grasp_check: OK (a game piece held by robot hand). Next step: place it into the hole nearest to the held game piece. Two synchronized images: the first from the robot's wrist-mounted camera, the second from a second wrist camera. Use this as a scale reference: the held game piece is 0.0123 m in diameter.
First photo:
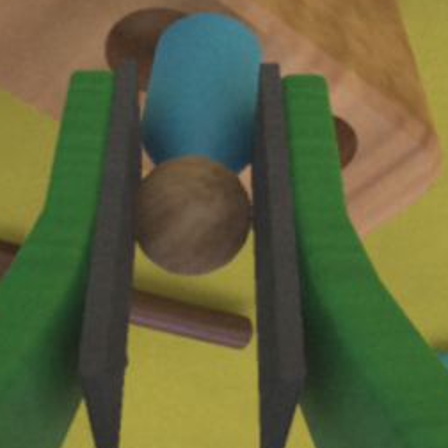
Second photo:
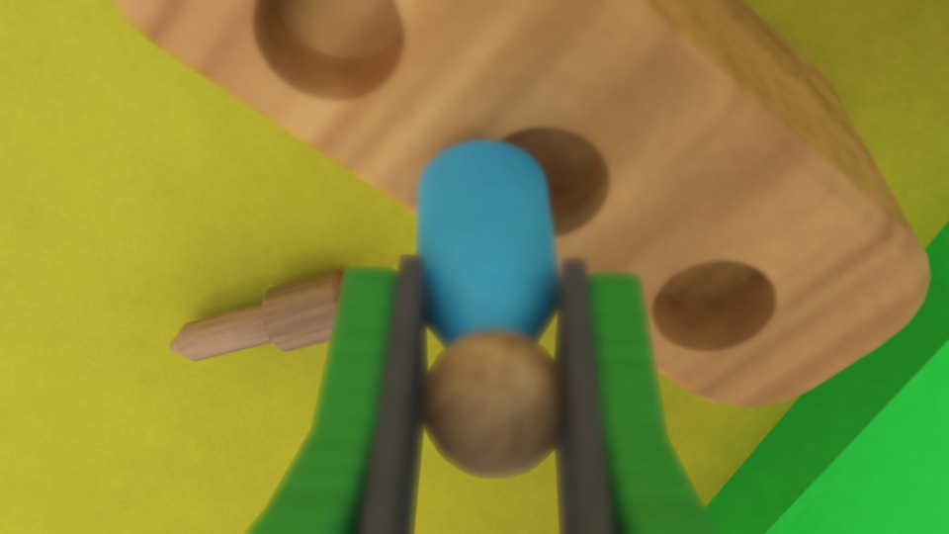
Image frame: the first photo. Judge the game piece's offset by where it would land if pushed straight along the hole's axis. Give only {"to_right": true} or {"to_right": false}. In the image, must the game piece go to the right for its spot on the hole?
{"to_right": false}
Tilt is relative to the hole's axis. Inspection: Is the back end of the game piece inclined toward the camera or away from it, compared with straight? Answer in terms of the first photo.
The back end is inclined 4° toward the camera.
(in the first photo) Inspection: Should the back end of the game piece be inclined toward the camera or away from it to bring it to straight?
The back end should be inclined 4° away from the camera.
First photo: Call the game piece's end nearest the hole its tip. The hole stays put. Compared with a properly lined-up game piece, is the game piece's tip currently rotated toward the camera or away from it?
The tip is rotated 4° away from the camera.
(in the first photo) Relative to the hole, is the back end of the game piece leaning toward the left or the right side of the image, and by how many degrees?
Toward the left side, 4 degrees
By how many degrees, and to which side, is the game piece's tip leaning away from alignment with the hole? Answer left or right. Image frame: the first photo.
4 degrees, right
